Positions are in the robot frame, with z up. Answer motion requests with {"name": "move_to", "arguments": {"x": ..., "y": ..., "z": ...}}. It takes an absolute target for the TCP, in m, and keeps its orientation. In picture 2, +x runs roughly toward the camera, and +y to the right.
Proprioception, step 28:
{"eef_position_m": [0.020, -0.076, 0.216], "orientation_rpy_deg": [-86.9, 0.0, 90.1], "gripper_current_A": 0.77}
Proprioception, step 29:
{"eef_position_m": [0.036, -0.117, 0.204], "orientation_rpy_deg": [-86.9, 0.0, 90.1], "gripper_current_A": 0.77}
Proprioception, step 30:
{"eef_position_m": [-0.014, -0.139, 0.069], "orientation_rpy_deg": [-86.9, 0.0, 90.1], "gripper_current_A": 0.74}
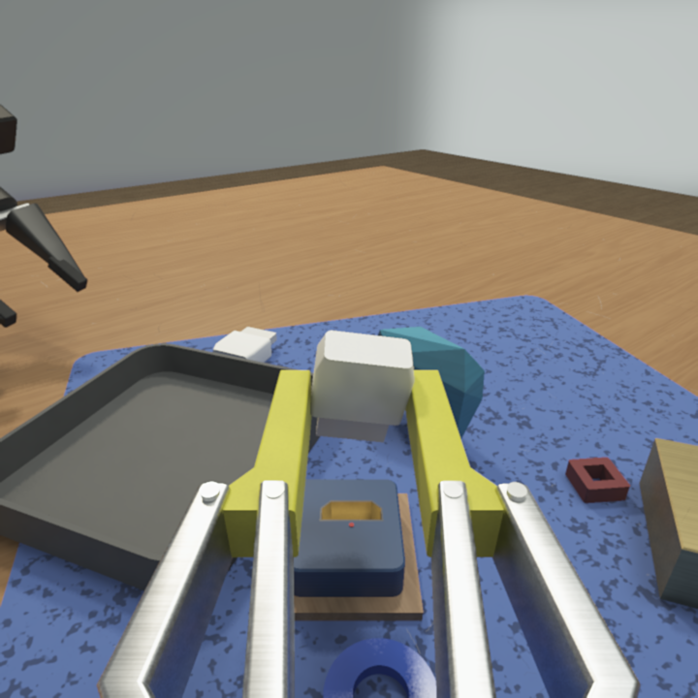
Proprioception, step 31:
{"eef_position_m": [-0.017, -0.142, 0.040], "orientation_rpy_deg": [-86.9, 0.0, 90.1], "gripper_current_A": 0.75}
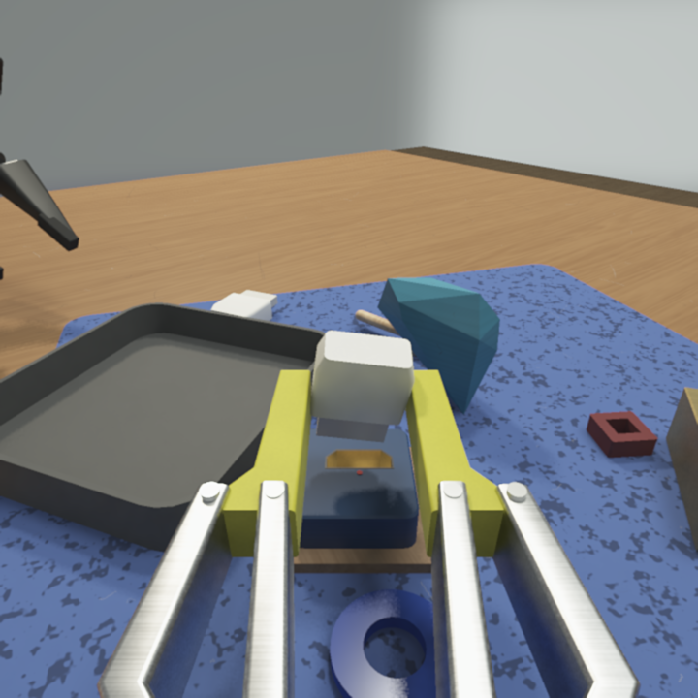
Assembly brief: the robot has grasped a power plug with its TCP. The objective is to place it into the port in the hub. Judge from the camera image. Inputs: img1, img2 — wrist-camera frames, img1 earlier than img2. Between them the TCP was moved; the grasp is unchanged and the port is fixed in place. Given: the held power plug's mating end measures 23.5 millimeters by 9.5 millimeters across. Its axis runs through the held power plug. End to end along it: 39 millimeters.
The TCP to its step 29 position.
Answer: {"name": "move_to", "arguments": {"x": 0.036, "y": -0.117, "z": 0.204}}

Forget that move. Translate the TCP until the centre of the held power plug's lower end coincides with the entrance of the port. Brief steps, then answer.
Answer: Now at [-0.017, -0.142, 0.040]
Move by [-0.004, 0.003, -0.017]
x: -0.017 - 0.004 = -0.021
y: -0.142 + 0.003 = -0.139
z: 0.040 - 0.017 = 0.023
Final answer: {"name": "move_to", "arguments": {"x": -0.021, "y": -0.139, "z": 0.023}}

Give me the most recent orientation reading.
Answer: [-86.9, 0.0, 90.1]
